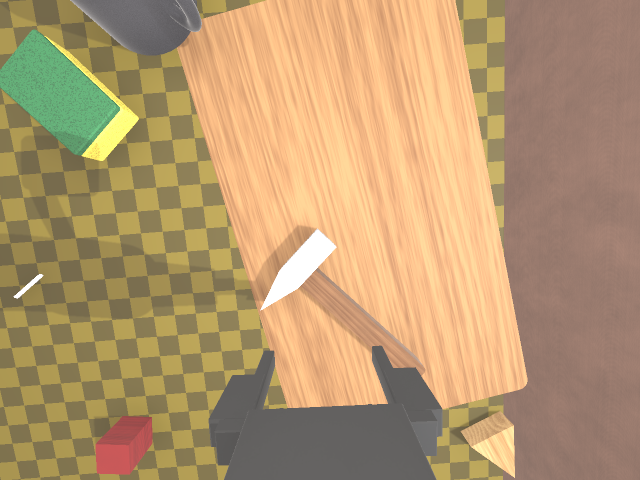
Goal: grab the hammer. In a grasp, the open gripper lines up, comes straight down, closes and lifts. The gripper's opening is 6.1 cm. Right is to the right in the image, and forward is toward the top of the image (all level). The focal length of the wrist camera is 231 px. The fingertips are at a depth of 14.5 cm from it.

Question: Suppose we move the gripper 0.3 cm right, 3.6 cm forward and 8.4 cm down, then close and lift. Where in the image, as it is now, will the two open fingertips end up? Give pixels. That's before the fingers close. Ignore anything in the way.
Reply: (293, 270) and (355, 268)

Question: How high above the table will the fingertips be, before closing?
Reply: 1.2 cm

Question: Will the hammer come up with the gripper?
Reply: No.

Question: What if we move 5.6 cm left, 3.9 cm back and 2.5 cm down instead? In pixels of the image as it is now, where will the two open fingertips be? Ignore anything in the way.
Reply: (207, 387) and (288, 384)

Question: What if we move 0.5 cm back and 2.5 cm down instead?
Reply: (281, 344) and (363, 340)

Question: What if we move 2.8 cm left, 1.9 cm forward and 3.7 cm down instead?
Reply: (246, 306) and (325, 303)

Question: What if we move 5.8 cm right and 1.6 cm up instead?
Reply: (372, 374) and (480, 369)
